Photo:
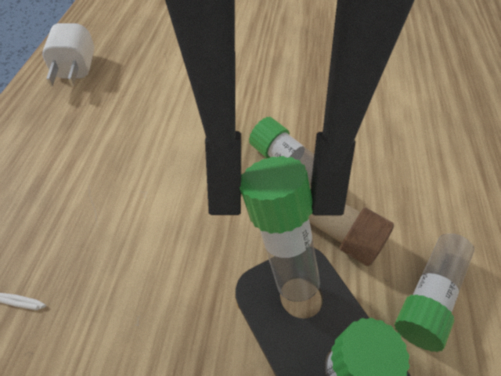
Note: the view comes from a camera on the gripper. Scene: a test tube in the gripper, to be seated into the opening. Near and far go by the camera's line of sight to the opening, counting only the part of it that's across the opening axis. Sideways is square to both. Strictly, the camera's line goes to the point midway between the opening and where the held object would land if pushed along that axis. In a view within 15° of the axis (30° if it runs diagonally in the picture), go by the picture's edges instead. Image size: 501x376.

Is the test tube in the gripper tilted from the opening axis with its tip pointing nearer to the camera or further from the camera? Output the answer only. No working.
Nearer

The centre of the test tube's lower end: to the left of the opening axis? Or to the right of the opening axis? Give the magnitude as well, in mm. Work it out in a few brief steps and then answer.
Tip at (298, 284), opening at (301, 296)
Gap along the axis ≈ 10.1 mm
Pushed straight in, it lands at (294, 293)
Its miss has a component of 7.5 px to the left
Scale that way ≈ 2.55 px/mm
Offset = 7.5 / 2.55 = 2.9 mm
Answer: 2.9 mm left

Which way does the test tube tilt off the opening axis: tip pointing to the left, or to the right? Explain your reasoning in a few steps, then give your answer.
Tip at (298, 284)
50 mm back along its center line: (274, 185)
If it were straight, that would be at (328, 218)
The difference has a component of 64.4 px to the left
At about 3.51 px/mm, that's 64.4 / 3.51 = 18.3 mm
Its tail end leans asin(18.3 / 50) = 21° that way, so its tip points to the right
Answer: Right

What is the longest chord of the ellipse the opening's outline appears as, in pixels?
44

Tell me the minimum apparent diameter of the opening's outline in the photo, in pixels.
40

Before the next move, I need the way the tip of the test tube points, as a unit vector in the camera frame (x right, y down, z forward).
[0.22, 0.75, 0.62]
